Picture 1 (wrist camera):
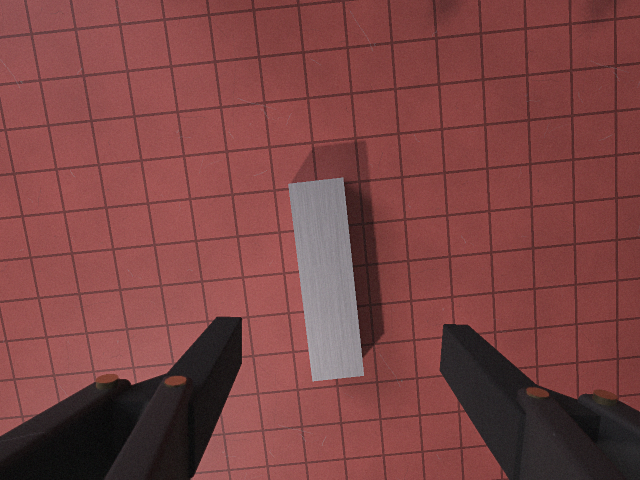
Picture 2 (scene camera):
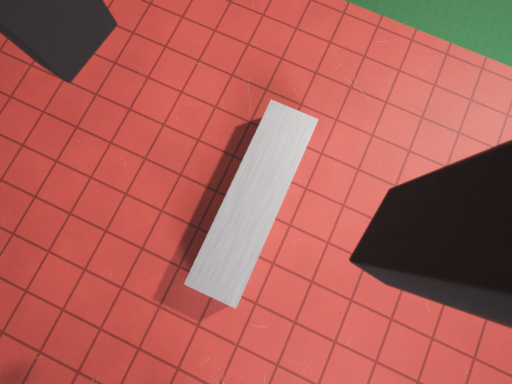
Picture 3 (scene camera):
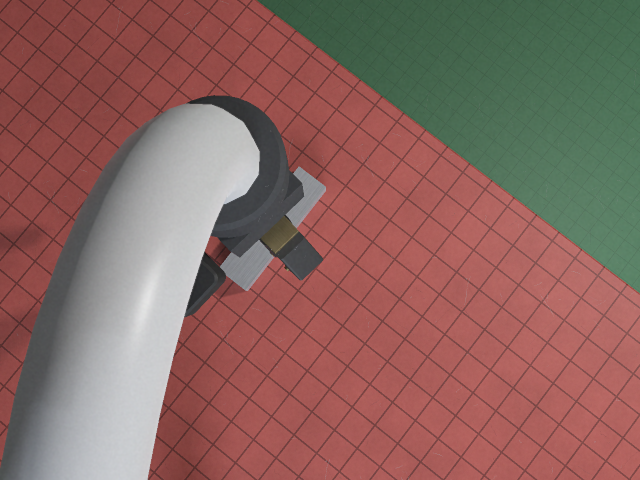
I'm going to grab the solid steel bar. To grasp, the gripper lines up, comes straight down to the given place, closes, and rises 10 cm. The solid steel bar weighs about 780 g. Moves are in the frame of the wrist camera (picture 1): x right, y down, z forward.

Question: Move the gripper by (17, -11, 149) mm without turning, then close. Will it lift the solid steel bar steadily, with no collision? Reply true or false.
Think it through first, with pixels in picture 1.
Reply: Open fingertips: (304, 275) and (405, 279)
Their height above the table: -5 mm
Way in: a finger hits the solid steel bar at (302, 299).
Answer: false
